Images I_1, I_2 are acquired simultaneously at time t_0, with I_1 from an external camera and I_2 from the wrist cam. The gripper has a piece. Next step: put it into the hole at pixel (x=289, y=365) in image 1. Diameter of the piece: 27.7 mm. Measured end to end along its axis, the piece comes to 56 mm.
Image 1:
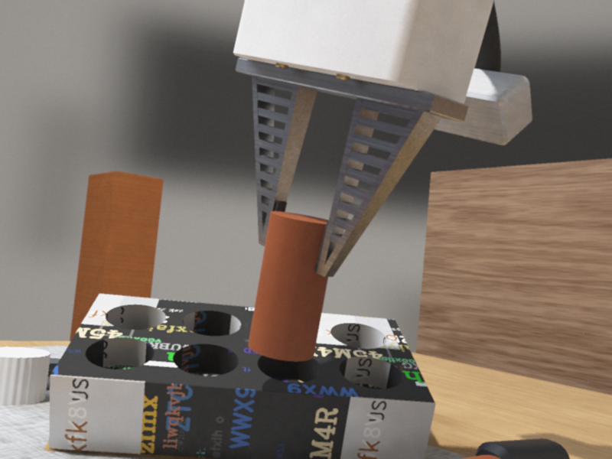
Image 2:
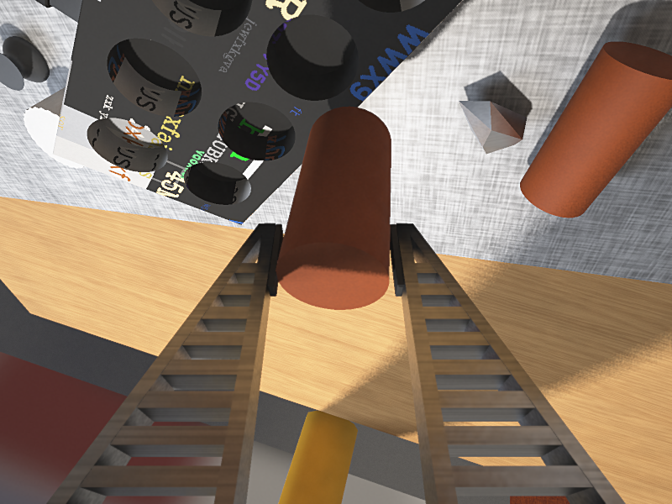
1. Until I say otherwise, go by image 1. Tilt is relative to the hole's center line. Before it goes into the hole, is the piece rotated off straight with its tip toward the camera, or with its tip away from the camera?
It's rotated with its tip toward the camera.
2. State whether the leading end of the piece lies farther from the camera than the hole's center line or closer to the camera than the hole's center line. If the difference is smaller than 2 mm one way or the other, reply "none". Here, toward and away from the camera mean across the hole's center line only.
closer
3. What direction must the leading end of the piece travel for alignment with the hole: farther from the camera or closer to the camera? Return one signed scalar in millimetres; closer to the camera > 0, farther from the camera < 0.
-21
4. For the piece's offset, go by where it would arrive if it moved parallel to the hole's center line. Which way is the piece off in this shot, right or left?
It's off to the left.
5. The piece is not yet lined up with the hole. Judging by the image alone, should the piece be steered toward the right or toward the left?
Toward the right
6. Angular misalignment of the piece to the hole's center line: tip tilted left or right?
left
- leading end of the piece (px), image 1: (281, 349)
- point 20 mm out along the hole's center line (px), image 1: (294, 325)
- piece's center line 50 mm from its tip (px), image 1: (301, 231)
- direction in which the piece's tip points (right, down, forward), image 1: [-0.17, 0.98, 0.10]
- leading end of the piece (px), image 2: (349, 144)
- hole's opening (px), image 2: (312, 62)
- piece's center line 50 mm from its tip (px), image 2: (334, 261)
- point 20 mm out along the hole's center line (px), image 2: (310, 103)
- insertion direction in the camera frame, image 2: [0.00, -0.86, 0.51]
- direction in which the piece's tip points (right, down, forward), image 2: [0.10, -0.77, 0.63]
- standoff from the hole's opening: 18 mm
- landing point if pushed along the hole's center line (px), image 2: (348, 107)
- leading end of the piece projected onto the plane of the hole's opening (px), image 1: (276, 388)
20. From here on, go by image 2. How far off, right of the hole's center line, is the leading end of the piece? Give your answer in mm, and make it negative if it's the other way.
12
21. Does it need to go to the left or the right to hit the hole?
left
